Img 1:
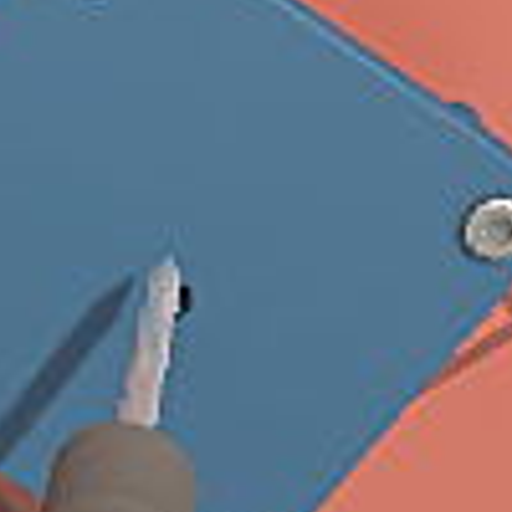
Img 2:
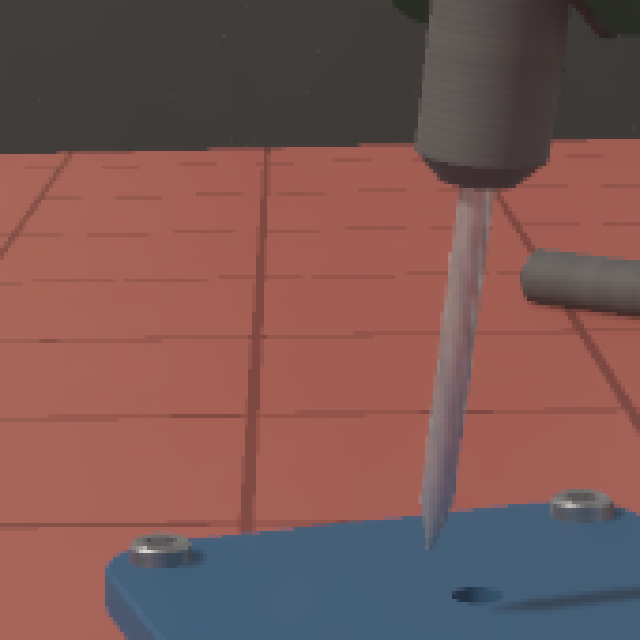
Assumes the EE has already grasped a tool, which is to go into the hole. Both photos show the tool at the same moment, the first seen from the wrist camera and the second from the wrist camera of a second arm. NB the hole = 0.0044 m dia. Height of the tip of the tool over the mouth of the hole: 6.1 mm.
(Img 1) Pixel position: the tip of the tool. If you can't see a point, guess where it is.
[169, 257]

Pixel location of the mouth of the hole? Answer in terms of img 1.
[168, 299]

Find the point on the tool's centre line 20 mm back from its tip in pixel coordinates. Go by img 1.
[142, 389]

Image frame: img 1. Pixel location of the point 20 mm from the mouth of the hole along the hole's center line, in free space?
[172, 430]

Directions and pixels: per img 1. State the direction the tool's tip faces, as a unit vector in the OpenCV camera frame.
[0.11, -0.29, 0.95]

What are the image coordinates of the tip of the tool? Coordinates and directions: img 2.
[430, 548]

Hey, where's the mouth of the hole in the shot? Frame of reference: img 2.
[477, 595]

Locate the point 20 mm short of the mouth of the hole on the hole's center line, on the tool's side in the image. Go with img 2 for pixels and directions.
[485, 361]

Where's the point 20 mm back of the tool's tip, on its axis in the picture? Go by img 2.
[461, 307]

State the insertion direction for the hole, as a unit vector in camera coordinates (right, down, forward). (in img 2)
[0.03, 0.92, 0.39]

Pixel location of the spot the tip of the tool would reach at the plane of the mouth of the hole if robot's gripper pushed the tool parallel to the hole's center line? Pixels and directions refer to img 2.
[428, 619]

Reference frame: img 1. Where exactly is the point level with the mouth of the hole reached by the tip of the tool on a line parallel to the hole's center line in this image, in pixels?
[168, 222]

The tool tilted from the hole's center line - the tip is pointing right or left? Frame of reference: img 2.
Left

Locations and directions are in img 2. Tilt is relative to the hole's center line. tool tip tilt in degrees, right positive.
-6

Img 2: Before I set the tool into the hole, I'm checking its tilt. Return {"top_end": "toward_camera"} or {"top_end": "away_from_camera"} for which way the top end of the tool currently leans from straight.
{"top_end": "toward_camera"}

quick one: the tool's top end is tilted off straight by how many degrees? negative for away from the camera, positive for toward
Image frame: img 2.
+3°

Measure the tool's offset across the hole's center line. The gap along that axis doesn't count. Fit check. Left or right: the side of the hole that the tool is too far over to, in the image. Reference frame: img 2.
Left

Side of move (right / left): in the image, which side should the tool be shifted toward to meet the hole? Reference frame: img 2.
Right

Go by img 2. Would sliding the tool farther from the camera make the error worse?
No

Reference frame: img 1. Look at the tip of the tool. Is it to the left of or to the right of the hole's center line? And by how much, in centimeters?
0.02 cm right
